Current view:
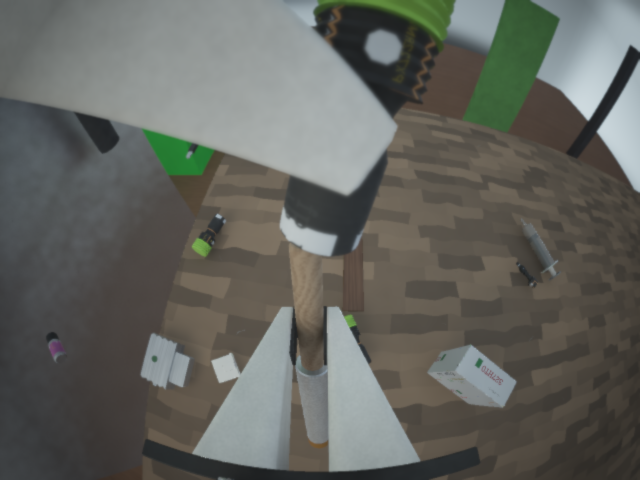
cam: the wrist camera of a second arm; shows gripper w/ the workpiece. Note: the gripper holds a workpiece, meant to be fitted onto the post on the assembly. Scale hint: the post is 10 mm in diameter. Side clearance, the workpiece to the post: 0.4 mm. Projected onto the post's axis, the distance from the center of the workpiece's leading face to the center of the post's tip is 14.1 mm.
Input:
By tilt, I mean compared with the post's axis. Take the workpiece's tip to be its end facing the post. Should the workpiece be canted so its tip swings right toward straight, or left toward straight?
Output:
Right
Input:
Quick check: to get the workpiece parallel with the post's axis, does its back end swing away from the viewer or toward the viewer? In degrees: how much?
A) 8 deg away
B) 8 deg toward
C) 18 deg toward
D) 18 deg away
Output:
A
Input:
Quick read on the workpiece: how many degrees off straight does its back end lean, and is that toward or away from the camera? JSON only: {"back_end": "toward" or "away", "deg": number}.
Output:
{"back_end": "toward", "deg": 8}
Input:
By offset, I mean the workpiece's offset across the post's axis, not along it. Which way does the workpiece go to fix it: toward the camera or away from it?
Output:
Away from the camera, 25 mm.
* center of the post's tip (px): [305, 242]
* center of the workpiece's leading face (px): [319, 232]
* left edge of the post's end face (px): [290, 243]
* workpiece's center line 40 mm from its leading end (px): [382, 15]
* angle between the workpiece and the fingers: 69 deg
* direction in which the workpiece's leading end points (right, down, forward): [-0.25, 0.83, 0.49]
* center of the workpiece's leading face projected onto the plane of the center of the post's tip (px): [320, 292]
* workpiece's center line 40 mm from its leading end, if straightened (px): [314, 15]
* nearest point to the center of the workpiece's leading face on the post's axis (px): [302, 197]
